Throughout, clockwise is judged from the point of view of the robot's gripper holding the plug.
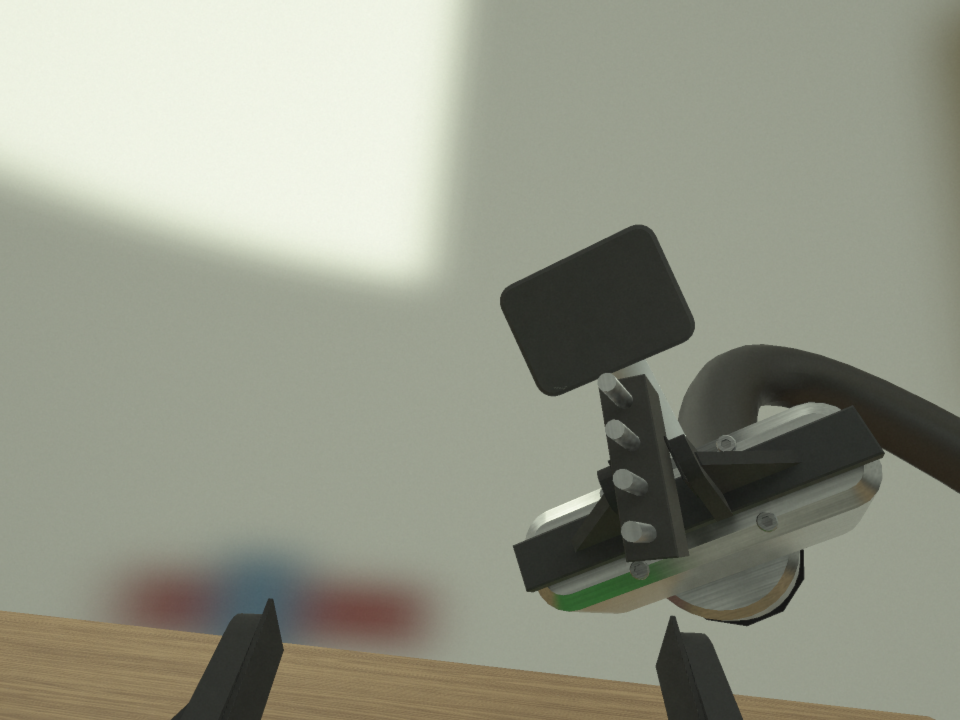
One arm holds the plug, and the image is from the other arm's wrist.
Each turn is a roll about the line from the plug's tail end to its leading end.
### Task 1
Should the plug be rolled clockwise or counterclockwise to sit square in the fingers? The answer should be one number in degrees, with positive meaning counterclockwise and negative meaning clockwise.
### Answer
-15
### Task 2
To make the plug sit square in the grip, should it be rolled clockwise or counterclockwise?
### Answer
Clockwise
